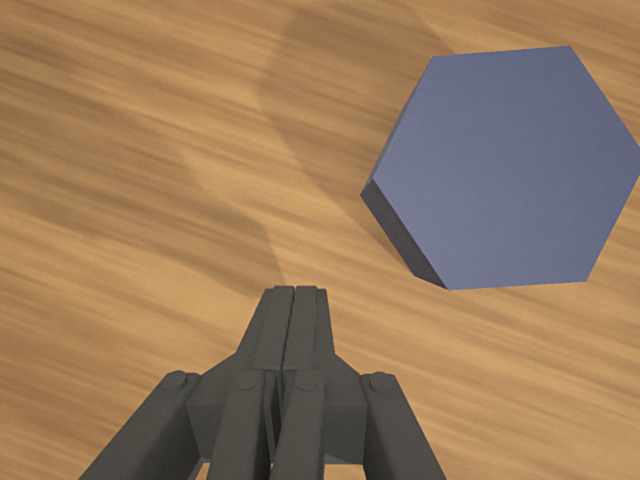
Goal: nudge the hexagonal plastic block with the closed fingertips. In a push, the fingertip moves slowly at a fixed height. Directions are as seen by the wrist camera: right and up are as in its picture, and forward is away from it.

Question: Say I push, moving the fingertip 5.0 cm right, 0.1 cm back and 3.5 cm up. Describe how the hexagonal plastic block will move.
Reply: It slides along with almost no turn.
